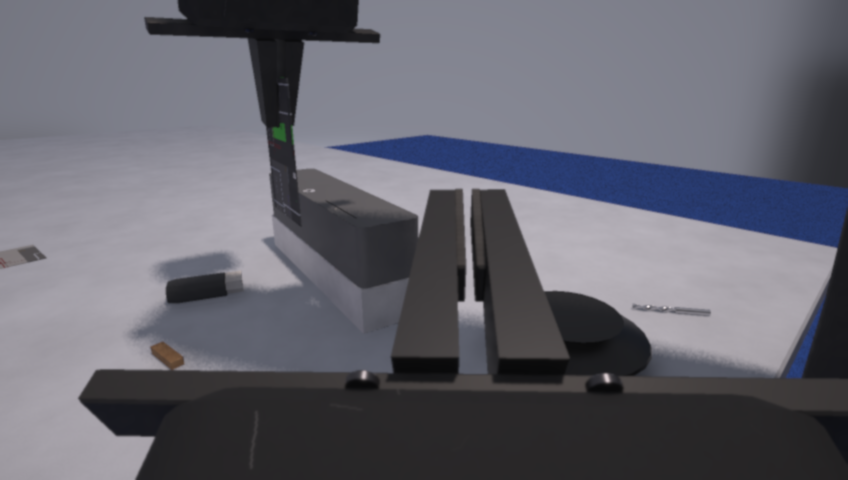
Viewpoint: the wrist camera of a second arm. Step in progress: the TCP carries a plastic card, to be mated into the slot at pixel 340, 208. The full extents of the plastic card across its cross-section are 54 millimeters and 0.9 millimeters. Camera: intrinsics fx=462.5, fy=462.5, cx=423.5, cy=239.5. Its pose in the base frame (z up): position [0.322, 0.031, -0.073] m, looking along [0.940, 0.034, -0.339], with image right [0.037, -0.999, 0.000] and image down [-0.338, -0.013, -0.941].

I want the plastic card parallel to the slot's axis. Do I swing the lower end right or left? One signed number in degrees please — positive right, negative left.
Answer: 0
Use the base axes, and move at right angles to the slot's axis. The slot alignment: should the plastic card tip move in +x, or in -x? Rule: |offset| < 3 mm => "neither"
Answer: +x
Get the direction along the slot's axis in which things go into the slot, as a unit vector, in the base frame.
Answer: [0.00, 0.00, -1.00]
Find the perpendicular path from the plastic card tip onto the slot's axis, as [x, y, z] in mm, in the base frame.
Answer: [24.9, -29.6, 0.0]
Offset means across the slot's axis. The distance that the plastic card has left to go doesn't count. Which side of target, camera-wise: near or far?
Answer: Near.
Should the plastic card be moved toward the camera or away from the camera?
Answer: away from the camera
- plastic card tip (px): (287, 216)
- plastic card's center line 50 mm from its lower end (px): (279, 138)
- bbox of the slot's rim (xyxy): [325, 200, 356, 218]
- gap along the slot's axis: 2 mm
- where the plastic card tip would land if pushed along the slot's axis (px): (287, 218)
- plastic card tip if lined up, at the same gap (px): (339, 206)
